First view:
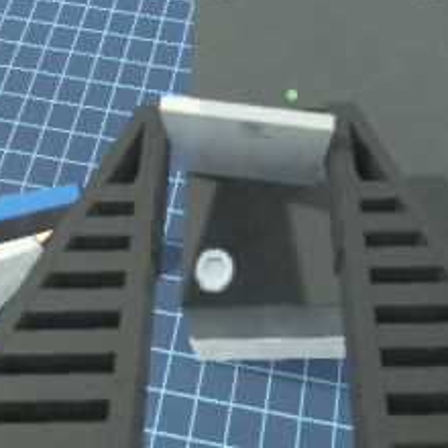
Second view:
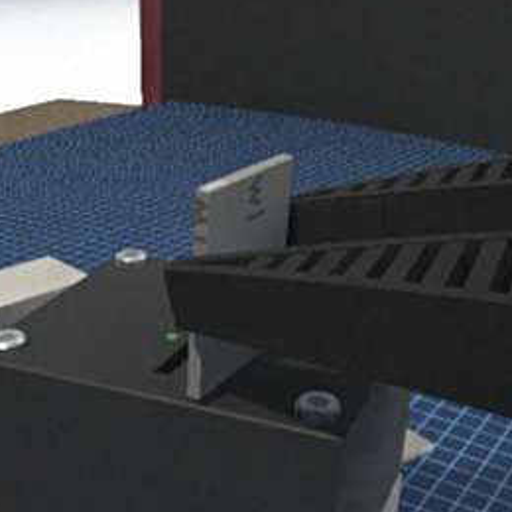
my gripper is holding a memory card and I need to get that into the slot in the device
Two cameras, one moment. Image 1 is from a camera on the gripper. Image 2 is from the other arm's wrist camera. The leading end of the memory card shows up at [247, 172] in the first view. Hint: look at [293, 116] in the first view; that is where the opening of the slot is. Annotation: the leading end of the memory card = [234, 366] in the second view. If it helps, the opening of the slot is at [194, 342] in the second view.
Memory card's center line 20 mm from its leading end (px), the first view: [247, 138]
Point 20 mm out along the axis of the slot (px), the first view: [301, 69]
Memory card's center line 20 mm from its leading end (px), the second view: [242, 248]
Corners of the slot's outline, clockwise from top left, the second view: [153, 371], [216, 314], [231, 317], [169, 375]
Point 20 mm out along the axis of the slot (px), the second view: [193, 231]
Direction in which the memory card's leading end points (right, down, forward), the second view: [-0.06, 0.80, 0.59]
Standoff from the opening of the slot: 1.8 mm
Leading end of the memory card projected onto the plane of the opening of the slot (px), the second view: [234, 376]
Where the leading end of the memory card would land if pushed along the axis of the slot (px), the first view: [247, 176]

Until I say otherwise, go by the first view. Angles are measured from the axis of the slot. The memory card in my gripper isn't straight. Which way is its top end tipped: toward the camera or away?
Toward the camera.

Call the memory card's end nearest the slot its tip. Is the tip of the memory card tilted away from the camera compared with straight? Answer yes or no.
yes

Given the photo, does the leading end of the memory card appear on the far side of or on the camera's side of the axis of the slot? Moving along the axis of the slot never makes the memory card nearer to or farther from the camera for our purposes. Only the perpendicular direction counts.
Camera's side

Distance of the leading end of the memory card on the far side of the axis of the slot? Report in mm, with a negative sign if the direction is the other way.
-12.1

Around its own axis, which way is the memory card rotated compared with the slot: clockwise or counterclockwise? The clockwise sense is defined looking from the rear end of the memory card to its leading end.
Clockwise

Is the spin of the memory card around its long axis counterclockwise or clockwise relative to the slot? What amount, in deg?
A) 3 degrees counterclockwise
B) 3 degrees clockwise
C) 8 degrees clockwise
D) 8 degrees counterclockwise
C

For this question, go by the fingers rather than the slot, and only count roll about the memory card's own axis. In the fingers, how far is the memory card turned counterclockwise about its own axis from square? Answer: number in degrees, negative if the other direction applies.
-8
